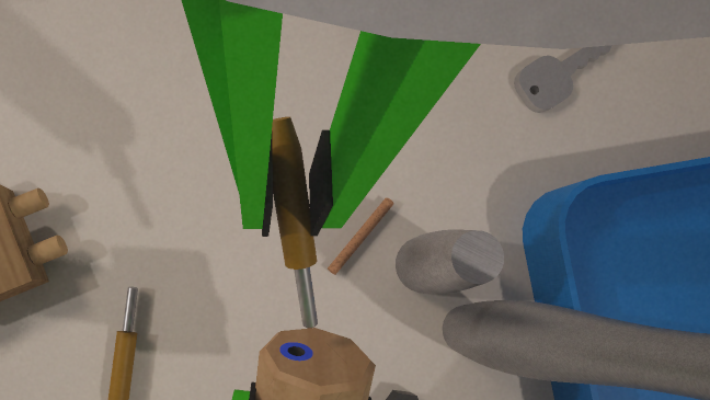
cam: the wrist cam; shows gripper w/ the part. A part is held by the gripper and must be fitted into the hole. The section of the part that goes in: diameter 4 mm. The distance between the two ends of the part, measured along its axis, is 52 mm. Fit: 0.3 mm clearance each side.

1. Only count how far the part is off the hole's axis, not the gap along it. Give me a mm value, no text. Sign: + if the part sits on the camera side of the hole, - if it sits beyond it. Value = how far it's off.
-1.6

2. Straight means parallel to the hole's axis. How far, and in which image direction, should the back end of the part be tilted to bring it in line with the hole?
15° to the right

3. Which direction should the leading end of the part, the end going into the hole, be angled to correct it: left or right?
left
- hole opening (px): [296, 351]
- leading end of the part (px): [310, 325]
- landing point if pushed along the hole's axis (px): [306, 349]
